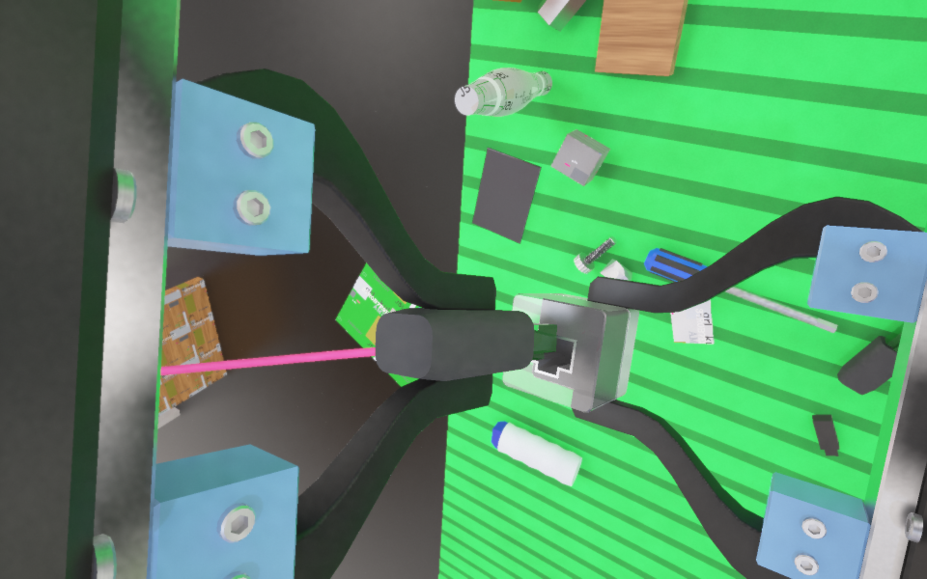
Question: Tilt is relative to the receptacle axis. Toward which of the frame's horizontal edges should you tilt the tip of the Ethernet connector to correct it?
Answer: Toward the top edge
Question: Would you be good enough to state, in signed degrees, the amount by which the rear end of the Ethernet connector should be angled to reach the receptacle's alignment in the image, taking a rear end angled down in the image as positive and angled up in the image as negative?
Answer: +3°
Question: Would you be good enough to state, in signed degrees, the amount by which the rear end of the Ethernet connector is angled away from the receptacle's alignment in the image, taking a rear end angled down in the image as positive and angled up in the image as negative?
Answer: -3°
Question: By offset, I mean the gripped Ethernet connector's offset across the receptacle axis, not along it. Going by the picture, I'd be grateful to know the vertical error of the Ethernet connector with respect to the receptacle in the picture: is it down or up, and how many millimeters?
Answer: Up, 4.1 mm
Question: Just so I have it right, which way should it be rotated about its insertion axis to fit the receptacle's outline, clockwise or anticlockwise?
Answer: Clockwise
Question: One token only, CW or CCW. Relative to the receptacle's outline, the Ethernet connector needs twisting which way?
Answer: CW
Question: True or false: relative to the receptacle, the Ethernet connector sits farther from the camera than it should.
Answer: True
